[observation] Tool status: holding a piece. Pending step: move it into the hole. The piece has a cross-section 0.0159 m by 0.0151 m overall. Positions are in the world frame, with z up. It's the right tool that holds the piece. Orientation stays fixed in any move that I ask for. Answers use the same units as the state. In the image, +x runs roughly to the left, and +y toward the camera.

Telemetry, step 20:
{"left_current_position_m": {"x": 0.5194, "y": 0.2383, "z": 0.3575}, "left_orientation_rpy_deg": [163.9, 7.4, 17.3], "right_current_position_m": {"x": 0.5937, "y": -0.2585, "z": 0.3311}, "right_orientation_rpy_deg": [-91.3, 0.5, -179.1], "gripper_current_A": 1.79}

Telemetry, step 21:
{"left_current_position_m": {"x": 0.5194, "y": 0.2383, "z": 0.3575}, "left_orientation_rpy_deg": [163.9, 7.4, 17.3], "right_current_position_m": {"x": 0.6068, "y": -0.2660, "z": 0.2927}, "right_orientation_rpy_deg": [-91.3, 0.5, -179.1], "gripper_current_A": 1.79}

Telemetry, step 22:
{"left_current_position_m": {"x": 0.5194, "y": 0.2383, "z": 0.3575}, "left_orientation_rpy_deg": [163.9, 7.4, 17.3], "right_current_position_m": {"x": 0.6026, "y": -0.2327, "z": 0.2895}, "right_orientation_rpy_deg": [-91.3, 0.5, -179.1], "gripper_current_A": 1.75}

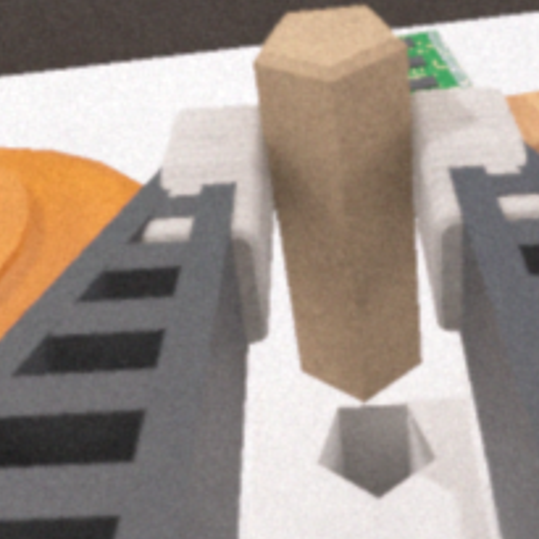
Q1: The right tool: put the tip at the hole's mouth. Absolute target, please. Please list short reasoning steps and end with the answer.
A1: Now at {"x": 0.6026, "y": -0.2327, "z": 0.2895}
Move by {"x": -0.0010, "y": 0.0034, "z": -0.0131}
x: 0.6026 - 0.0010 = 0.6016
y: -0.2327 + 0.0034 = -0.2293
z: 0.2895 - 0.0131 = 0.2764
Final answer: {"x": 0.6016, "y": -0.2293, "z": 0.2764}
